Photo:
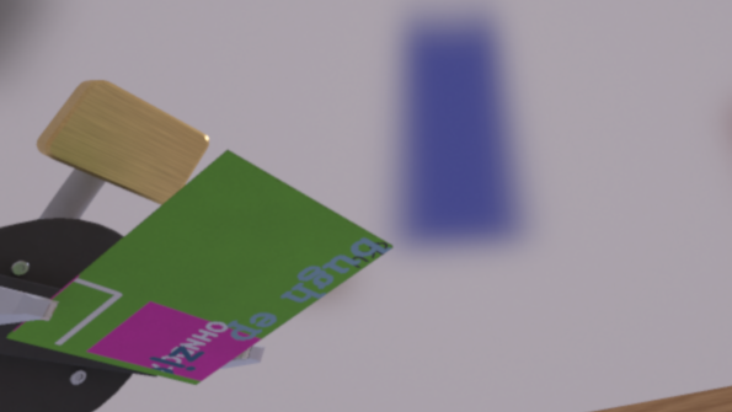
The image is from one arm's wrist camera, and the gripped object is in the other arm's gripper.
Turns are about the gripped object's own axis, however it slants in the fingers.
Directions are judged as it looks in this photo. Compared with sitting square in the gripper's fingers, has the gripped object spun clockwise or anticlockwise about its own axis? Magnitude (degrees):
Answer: Clockwise, 5°
